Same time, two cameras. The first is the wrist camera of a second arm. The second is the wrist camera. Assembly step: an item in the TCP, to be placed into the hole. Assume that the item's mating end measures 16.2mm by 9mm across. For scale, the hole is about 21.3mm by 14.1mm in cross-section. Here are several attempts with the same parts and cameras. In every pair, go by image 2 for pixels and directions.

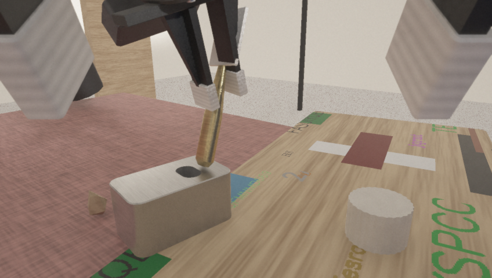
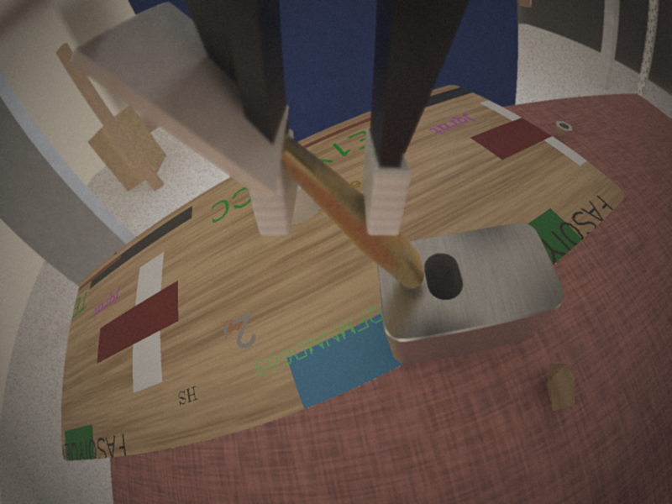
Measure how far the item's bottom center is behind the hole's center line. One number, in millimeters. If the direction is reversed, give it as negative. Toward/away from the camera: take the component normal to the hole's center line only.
0.1
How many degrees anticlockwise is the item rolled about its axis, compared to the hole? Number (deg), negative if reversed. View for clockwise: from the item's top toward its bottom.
0.0
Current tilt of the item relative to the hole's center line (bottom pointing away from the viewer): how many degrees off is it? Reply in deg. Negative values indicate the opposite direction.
10.1
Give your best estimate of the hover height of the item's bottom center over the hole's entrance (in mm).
2.1 mm

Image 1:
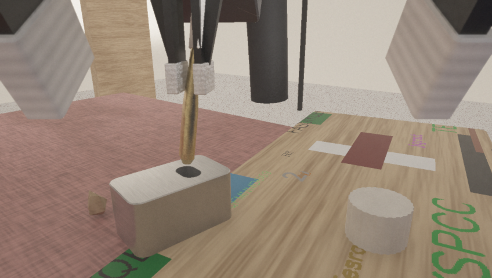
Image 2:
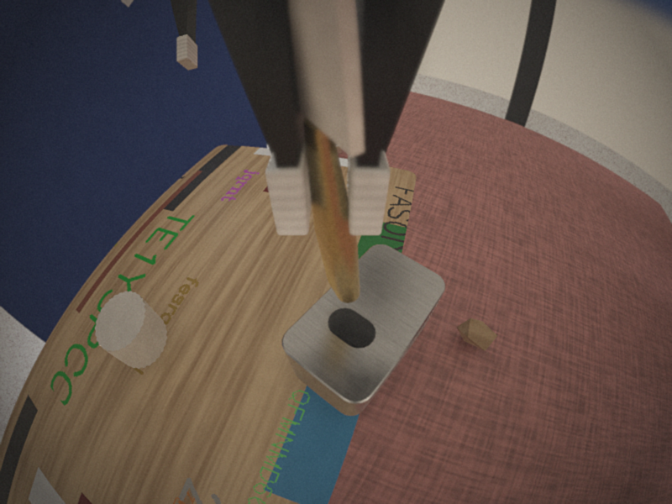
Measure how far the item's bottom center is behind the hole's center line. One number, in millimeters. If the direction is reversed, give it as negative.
10.6
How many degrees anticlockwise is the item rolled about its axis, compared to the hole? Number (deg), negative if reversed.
-22.2
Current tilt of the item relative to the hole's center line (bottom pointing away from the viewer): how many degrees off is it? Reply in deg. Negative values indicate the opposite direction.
7.5
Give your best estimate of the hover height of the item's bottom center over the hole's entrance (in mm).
12.0 mm

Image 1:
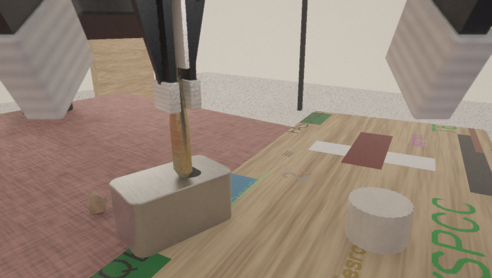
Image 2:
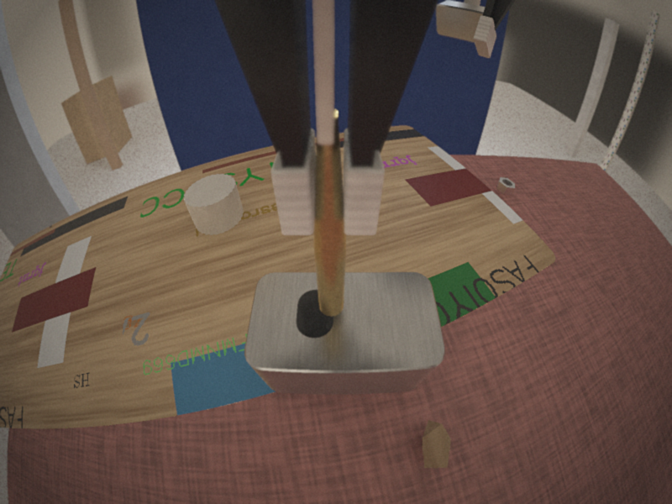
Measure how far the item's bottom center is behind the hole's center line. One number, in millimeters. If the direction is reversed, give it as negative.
3.4
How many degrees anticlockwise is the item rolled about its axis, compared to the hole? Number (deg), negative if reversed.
0.0
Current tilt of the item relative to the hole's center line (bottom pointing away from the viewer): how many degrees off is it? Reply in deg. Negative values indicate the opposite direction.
0.2
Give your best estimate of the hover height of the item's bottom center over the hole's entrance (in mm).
0.9 mm

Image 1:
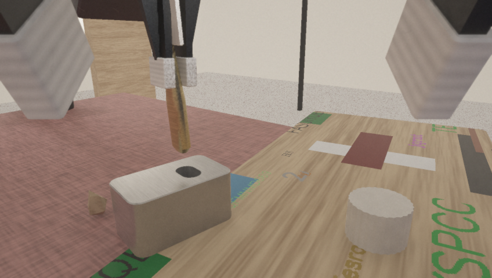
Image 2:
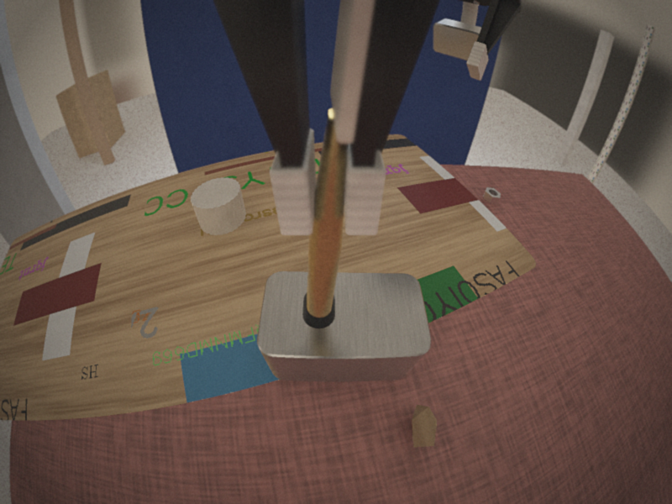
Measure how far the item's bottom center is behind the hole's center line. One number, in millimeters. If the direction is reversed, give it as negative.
-6.6
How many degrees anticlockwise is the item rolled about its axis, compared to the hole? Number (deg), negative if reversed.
2.4
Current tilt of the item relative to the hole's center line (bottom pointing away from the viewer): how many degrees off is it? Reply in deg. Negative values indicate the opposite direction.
-0.4
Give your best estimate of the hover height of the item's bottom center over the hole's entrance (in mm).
13.6 mm

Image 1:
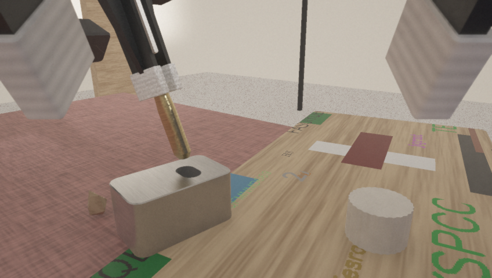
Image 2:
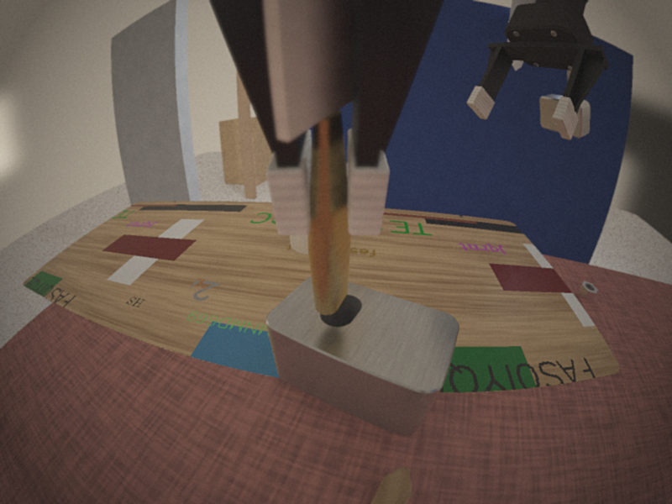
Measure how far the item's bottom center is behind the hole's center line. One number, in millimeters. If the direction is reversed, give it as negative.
-4.9
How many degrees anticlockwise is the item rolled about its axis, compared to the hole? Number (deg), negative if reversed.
1.6
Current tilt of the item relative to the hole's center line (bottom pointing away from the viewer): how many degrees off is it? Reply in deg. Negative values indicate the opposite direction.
18.6
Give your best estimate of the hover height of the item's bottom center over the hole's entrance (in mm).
8.1 mm

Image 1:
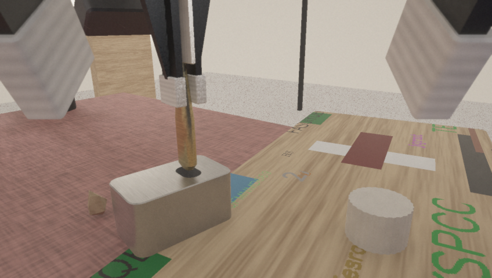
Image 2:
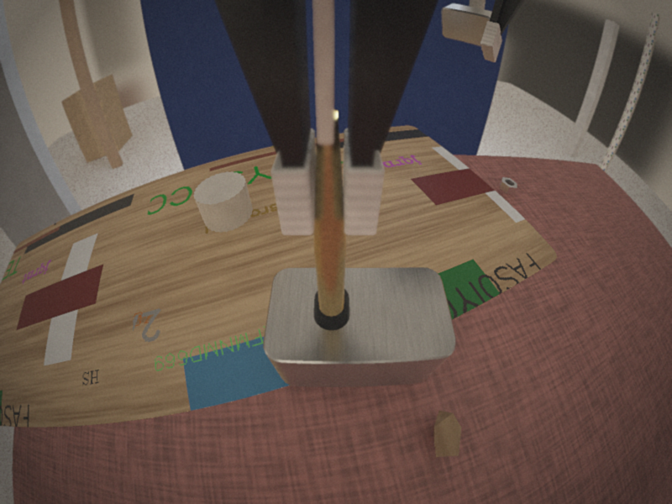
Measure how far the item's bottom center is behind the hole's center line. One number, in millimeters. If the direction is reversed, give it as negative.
0.0
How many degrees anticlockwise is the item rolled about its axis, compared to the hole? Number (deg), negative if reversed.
0.0
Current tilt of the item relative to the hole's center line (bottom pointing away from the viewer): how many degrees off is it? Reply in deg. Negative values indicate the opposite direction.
0.0
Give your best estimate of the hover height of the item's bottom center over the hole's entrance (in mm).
2.9 mm
